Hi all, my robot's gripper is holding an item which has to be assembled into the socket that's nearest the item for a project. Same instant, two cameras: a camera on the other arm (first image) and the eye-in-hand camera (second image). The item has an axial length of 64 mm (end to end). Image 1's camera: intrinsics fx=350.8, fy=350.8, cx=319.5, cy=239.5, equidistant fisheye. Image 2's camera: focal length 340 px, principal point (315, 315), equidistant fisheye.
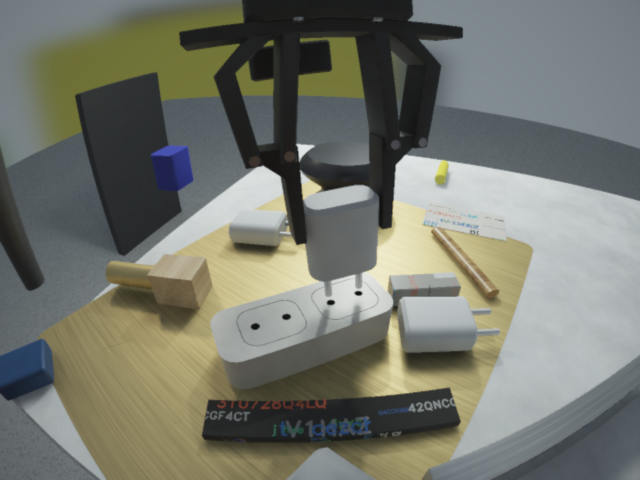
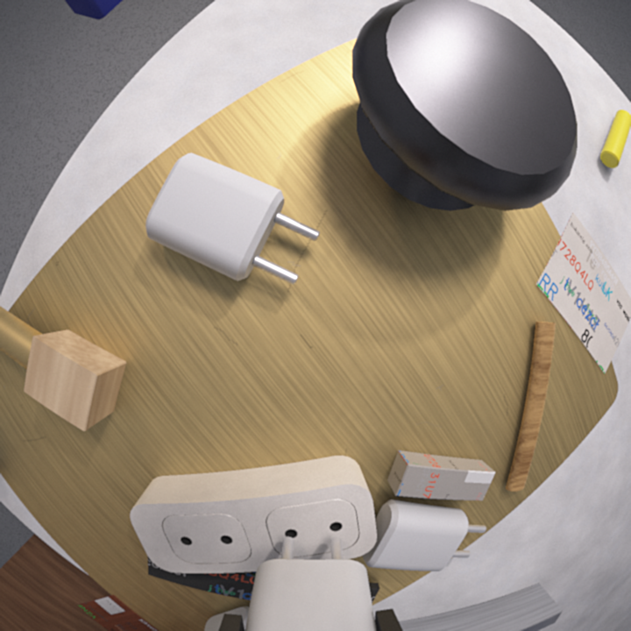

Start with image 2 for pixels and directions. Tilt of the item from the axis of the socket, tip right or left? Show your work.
Tip at (312, 540)
30 mm back along its center line: (311, 596)
If it were straight, that would be at (317, 593)
The difference has a component of 6.7 px left
At about 3.0 px/mm, that's 6.7 / 3.0 = 2.2 mm
Its back end leans asin(2.2 / 30) = 4° that way, so its tip points right
Final answer: right

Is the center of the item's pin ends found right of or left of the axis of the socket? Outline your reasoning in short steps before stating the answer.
Tip at (312, 540), socket at (313, 530)
Gap along the axis ≈ 6.0 mm
Pushed straight in, it lands at (311, 531)
Its miss has a component of 2.2 px left
Scale that way ≈ 2.39 px/mm
Offset = 2.2 / 2.39 = 0.9 mm
Final answer: left

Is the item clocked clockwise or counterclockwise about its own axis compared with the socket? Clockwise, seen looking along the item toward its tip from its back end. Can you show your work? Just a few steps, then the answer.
Across its tip, its midline runs from (283, 539) to (341, 539)
Matched to the socket, that would run from (284, 542) to (340, 536)
So it's rolled about 9° clockwise
Final answer: clockwise

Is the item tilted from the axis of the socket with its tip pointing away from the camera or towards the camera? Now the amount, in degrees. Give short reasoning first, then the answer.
If it were straight, the item would be seen about 42° from end-on
It's seen about 45° from end-on
Its back end leans 45 - 42 = 3° away from the camera, so its tip points towards the camera
Final answer: towards, 3 degrees
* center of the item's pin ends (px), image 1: (343, 291)
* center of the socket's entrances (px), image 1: (344, 297)
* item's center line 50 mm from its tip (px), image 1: (340, 221)
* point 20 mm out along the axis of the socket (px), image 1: (345, 271)
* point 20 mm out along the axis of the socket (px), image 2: (317, 562)
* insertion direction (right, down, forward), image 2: [-0.07, -0.06, 1.00]
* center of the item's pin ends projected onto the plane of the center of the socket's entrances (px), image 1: (343, 298)

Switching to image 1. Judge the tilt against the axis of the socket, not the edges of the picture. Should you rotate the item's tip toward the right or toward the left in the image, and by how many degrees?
Toward the left, 3°

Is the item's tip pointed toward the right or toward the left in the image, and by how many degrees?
Toward the right, 3°
